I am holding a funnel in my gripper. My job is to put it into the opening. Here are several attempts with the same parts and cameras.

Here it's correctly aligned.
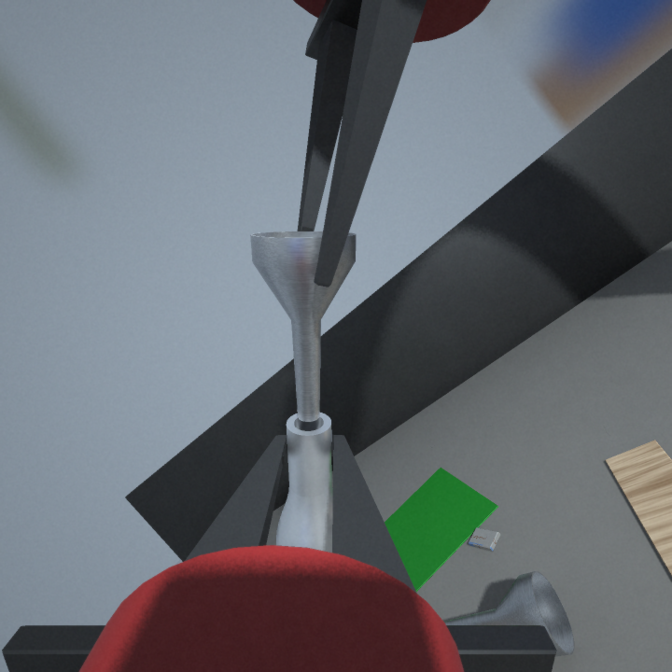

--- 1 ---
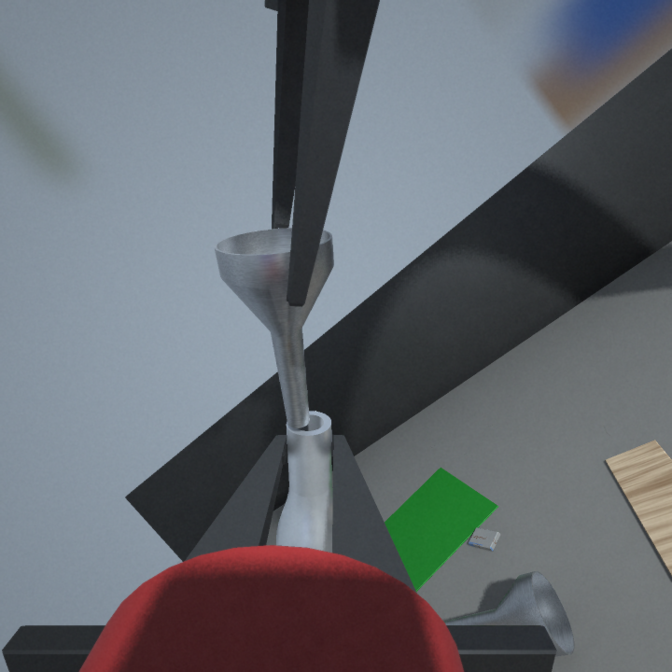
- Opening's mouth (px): (308, 422)
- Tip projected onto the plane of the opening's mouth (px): (298, 427)

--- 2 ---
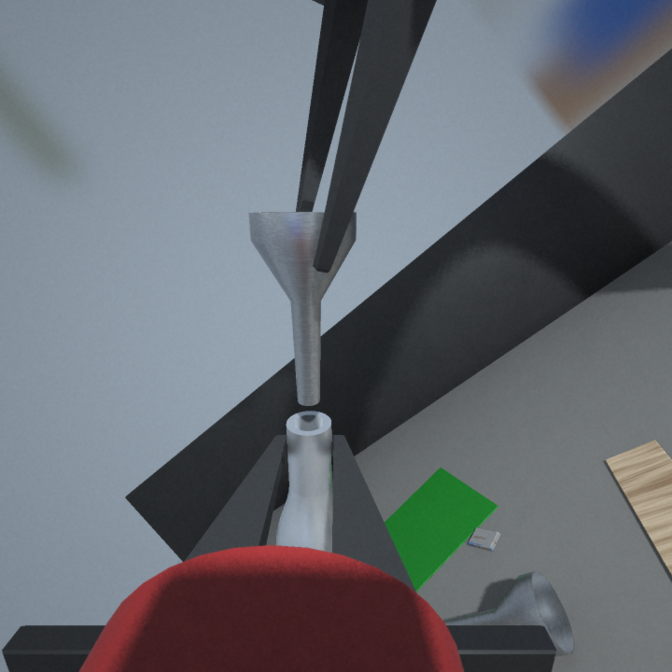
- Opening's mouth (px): (308, 422)
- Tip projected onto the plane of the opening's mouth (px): (309, 422)

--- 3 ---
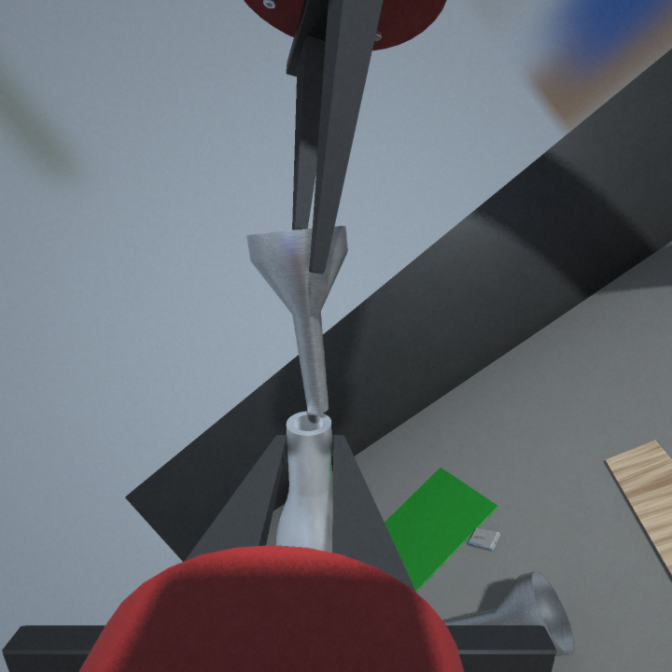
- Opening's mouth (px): (308, 422)
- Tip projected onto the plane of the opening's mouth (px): (318, 417)

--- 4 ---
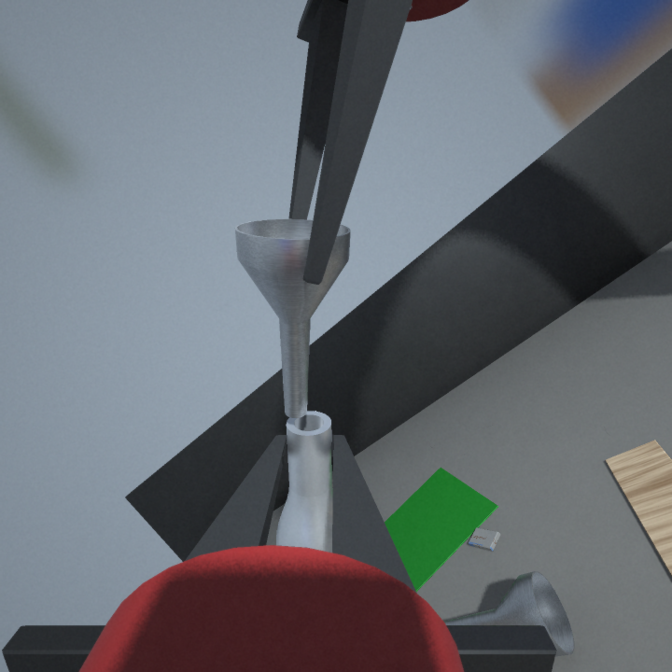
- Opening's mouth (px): (308, 422)
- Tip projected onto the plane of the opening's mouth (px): (296, 424)
